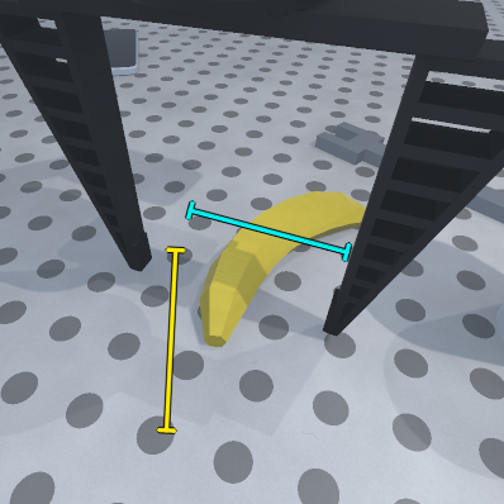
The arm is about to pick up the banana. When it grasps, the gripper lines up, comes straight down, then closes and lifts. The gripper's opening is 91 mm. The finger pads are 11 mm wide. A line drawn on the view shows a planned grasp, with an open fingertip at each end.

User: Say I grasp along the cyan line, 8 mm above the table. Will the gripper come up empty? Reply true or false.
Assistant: false
